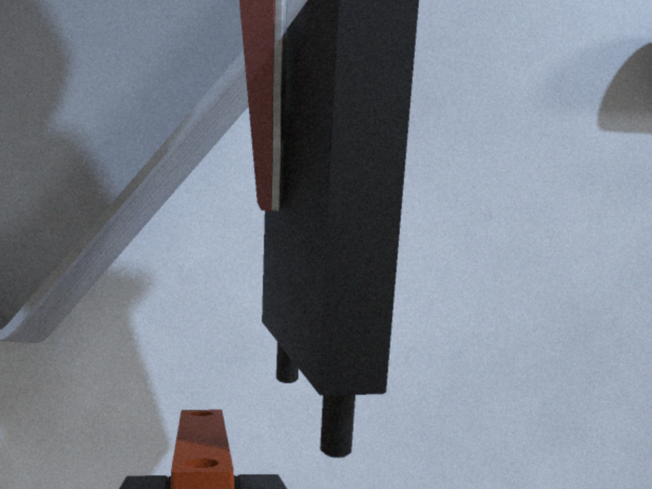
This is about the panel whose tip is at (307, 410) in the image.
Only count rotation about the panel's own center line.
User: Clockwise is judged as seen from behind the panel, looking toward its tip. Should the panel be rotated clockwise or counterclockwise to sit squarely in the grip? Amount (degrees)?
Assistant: 19 degrees clockwise
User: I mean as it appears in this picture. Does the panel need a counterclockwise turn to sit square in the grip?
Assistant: No
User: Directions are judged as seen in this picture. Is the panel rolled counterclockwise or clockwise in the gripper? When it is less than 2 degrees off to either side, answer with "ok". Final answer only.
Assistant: Counterclockwise
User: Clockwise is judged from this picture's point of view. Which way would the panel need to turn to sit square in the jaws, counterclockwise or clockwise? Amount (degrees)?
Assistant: 19 degrees clockwise
